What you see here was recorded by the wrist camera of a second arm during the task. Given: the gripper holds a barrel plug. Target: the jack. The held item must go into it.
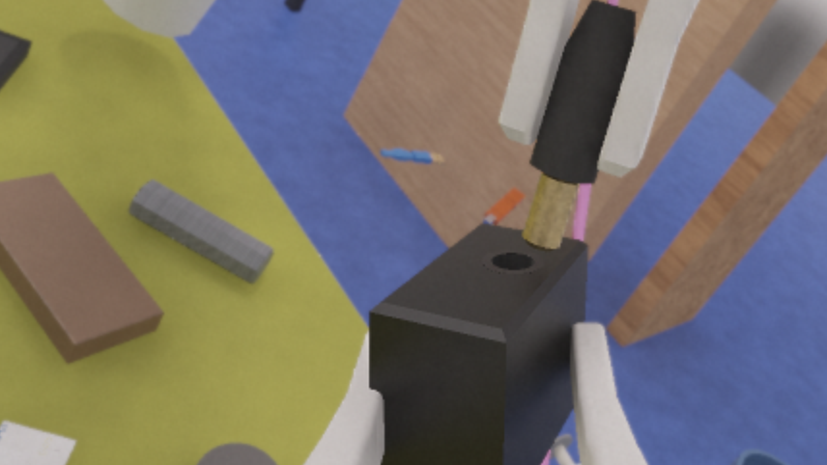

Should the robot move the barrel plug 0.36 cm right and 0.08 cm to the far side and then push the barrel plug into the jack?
Not yet. That move goes the wrong way. Tilt the barrel plug's tail end 15° left and 4° to the near side, pivoting on its leading end. Shift the barrel plug 0.36 cm left and 0.08 cm to the far side. Then slide it straight in.

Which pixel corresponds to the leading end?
(539, 245)

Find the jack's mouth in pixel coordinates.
(512, 261)

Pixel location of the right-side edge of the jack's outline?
(534, 262)

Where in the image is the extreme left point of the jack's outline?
(491, 260)

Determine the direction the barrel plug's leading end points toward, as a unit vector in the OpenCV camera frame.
[-0.28, 0.95, 0.15]

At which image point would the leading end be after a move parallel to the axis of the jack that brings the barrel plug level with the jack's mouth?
(538, 264)

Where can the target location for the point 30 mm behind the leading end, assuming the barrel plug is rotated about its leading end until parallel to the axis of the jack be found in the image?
(547, 31)

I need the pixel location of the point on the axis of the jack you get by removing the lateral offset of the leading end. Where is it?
(513, 242)

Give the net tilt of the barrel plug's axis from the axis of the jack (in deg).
15°
